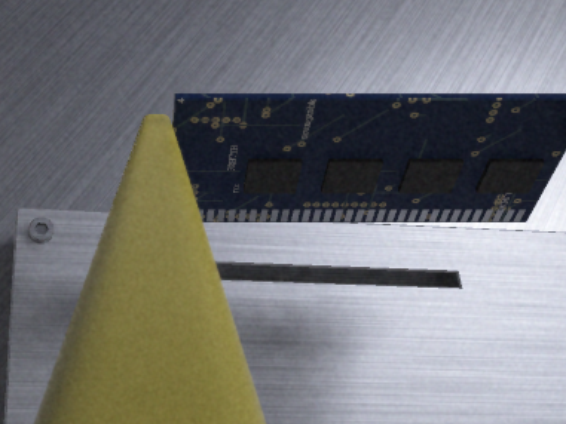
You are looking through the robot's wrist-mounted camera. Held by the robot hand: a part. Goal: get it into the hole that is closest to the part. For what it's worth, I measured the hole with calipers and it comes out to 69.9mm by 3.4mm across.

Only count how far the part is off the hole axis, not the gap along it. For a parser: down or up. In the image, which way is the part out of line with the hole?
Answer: up

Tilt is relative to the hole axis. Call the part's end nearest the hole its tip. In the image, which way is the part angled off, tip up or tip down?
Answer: Tip down

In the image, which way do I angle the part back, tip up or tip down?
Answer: Tip up

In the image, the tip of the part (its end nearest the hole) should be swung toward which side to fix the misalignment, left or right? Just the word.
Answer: left

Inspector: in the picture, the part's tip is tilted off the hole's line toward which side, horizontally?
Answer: Right

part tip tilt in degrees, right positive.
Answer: 7.2
